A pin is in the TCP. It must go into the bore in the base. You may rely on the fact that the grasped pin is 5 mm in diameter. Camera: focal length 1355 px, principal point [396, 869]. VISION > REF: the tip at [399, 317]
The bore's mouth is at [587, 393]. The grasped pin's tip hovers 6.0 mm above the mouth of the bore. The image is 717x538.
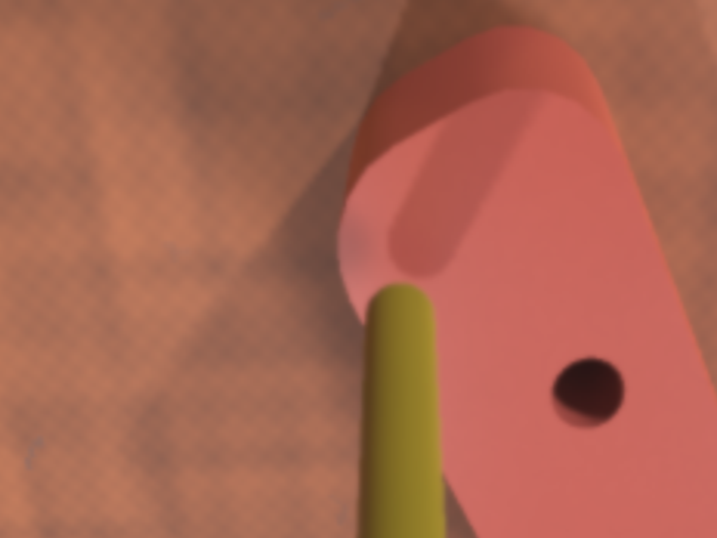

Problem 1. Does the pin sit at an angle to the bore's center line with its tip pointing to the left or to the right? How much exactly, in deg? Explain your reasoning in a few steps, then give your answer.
Tip at [399, 317]
20 mm back along its center line: [400, 456]
If it were straight, that would be at [392, 446]
The difference has a component of 7.0 px to the right
At about 16.5 px/mm, that's 7.0 / 16.5 = 0.4 mm
Its rear end leans asin(0.4 / 20) = 1° that way, so its tip points to the left
Final answer: 1 degree left
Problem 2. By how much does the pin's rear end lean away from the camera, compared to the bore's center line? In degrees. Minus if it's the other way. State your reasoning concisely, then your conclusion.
Tip at [399, 317]
20 mm back along its center line: [400, 456]
If it were straight, that would be at [392, 446]
The difference has a component of 10.2 px further from the camera
At about 15.59 px/mm, that's 10.2 / 15.59 = 0.7 mm
Its rear end leans asin(0.7 / 20) = 2° that way, so its tip points nearer to the camera
Final answer: 2
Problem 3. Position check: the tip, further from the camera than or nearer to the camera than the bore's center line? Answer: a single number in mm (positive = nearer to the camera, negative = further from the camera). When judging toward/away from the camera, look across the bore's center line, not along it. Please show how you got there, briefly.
Tip at [399, 317], bore at [587, 393]
Gap along the axis ≈ 6.0 mm
Pushed straight in, it lands at [401, 286]
Its miss has a component of 127.5 px nearer to the camera
Scale that way ≈ 13.01 px/mm
Offset = 127.5 / 13.01 = 9.8 mm
Final answer: 9.8
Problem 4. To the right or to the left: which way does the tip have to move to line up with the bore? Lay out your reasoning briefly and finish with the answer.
Tip at [399, 317], bore at [587, 393]
Gap along the axis ≈ 6.0 mm
Pushed straight in, it lands at [401, 286]
Its miss has a component of 178.0 px to the left
Scale that way ≈ 13.2 px/mm
Offset = 178.0 / 13.2 = 13.5 mm
Final answer: Right
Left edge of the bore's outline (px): [551, 397]
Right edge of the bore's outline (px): [625, 389]
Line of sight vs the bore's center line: 25 degrees
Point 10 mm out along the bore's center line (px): [598, 452]
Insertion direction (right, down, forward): [0.03, -0.68, 0.73]
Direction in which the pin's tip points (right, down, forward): [0.00, -0.71, 0.71]
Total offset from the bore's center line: 16.7 mm
